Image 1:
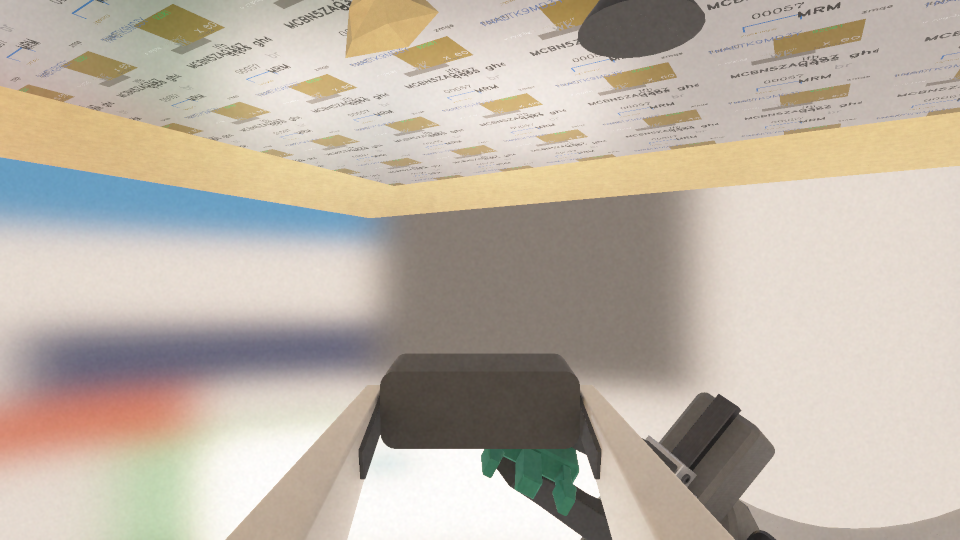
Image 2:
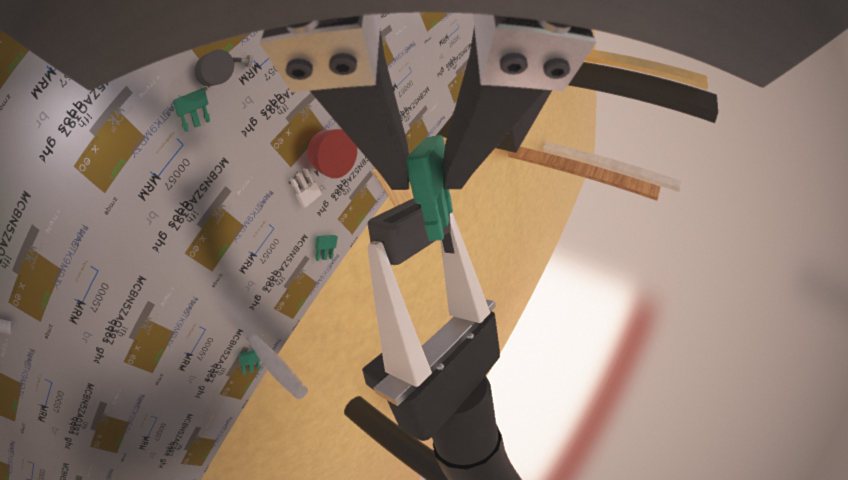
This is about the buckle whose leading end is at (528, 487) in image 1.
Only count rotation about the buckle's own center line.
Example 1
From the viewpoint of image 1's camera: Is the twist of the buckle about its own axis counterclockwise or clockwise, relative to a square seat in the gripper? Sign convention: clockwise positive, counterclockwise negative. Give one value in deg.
-13

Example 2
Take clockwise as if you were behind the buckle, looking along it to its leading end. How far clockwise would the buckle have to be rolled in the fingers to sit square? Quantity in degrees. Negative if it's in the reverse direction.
-13
